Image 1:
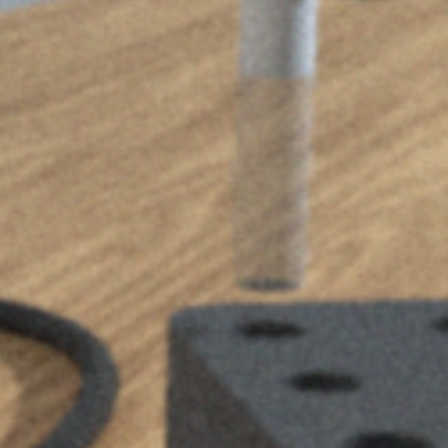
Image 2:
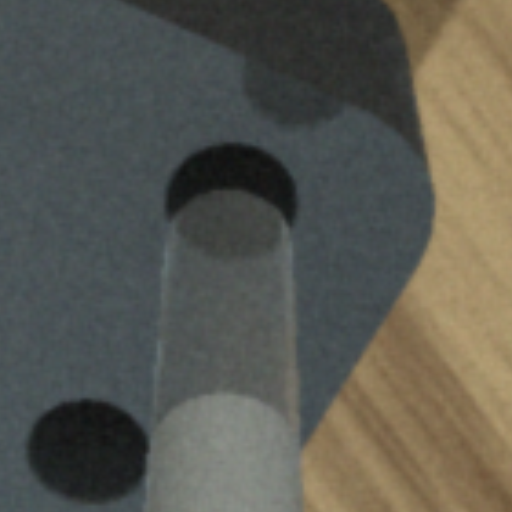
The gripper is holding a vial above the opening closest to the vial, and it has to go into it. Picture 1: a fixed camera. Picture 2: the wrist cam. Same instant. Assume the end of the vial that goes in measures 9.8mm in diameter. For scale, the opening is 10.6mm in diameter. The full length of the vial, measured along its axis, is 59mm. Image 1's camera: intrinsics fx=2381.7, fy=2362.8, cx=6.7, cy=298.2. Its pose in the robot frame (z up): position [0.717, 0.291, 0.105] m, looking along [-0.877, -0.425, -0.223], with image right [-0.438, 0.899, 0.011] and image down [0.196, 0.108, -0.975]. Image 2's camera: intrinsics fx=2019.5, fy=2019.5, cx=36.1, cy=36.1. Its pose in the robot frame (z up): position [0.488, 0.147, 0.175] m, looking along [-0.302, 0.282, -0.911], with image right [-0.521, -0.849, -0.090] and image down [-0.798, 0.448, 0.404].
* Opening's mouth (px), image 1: (265, 329)
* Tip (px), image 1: (268, 285)
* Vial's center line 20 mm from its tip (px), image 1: (273, 140)
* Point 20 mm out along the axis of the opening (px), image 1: (270, 184)
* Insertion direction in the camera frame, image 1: [-0.01, 0.97, 0.22]
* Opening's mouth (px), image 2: (232, 202)
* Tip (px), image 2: (228, 239)
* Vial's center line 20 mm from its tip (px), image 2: (226, 380)
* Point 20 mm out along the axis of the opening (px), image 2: (232, 334)
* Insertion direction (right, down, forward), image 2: [0.09, -0.40, 0.91]
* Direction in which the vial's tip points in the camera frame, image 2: [0.10, -0.40, 0.91]
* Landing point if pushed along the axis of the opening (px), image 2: (228, 202)
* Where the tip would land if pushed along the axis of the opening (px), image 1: (266, 329)
